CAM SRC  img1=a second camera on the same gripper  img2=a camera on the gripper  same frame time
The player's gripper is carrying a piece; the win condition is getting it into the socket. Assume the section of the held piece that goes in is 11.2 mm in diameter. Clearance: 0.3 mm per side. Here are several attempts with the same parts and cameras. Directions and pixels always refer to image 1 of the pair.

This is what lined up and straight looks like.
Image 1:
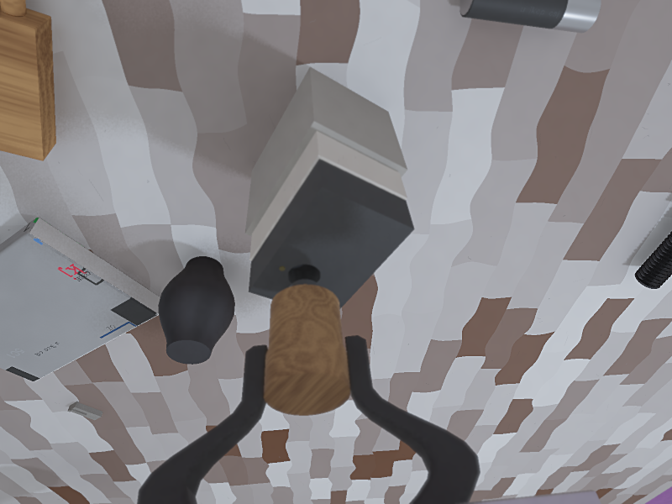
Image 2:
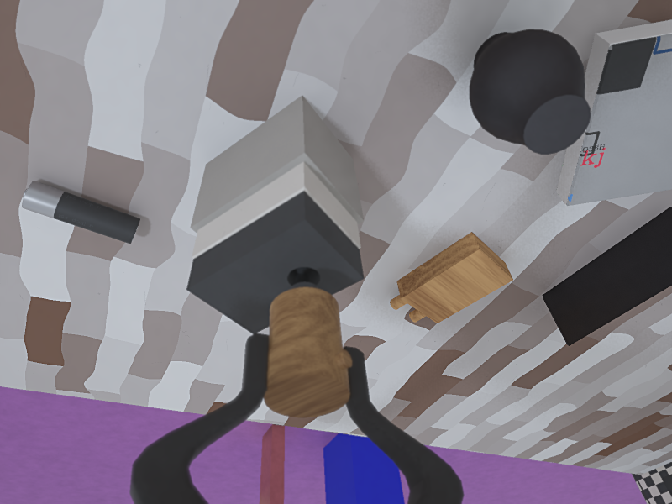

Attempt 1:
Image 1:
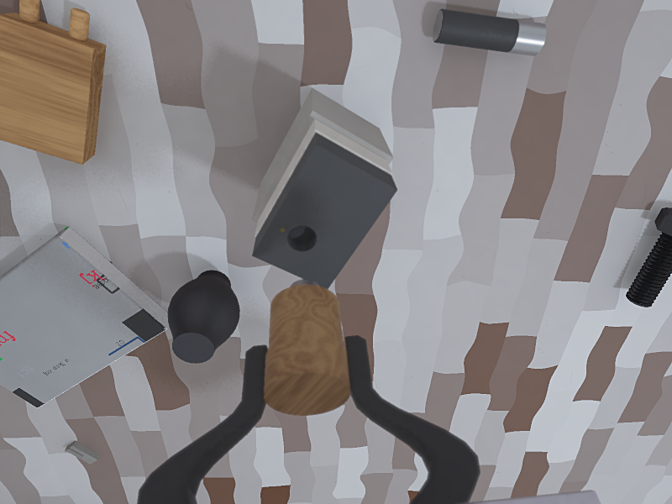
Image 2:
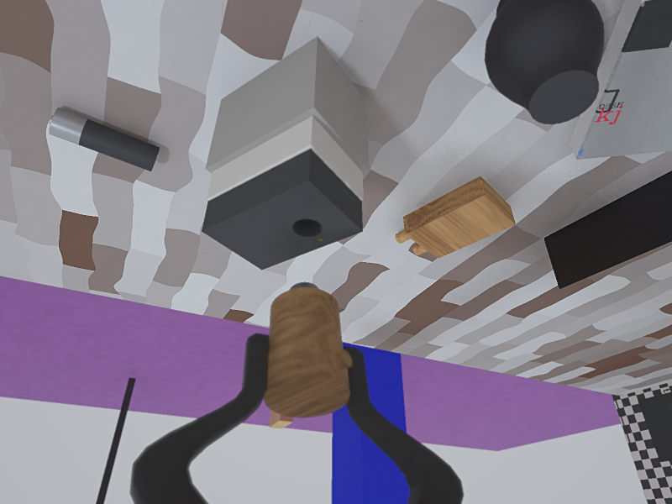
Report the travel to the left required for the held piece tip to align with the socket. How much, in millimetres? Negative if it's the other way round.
+1.3
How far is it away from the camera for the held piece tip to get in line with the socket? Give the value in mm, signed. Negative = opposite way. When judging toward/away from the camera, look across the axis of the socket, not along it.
-3.1
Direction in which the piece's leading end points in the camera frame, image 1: [-0.07, -0.70, 0.71]

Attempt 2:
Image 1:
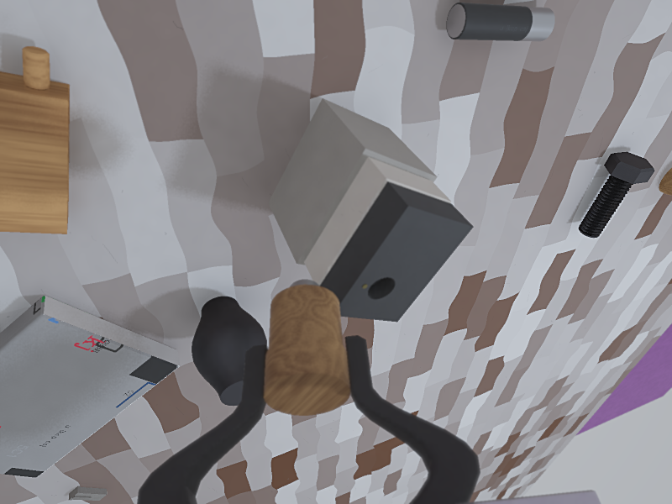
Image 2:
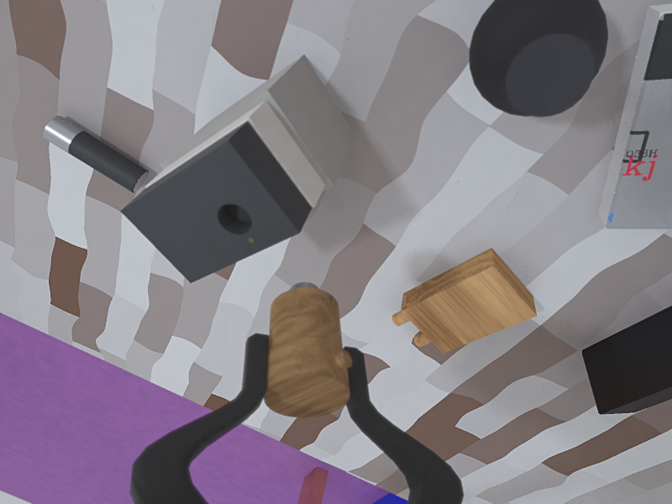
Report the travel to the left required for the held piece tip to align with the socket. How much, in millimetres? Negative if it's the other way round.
-24.9
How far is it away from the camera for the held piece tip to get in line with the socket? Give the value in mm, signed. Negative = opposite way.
+23.8
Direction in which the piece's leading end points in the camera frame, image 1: [-0.07, -0.70, 0.71]

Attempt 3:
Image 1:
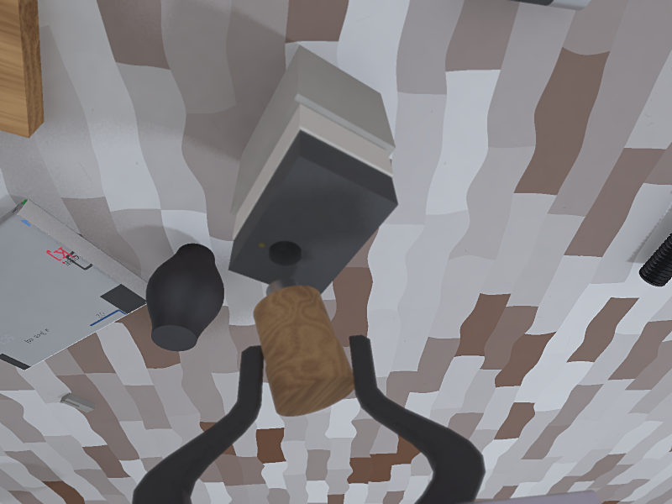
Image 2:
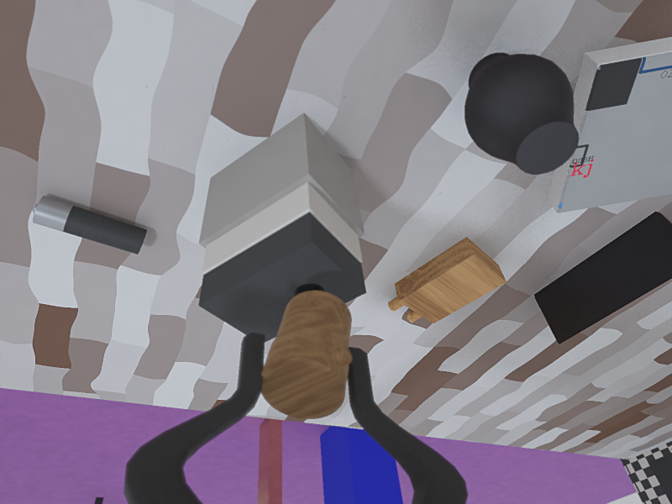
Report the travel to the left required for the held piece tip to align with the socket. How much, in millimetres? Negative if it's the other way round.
-0.6
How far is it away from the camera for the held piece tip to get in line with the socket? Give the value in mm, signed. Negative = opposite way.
-6.8
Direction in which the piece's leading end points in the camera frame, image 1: [-0.33, -0.75, 0.57]
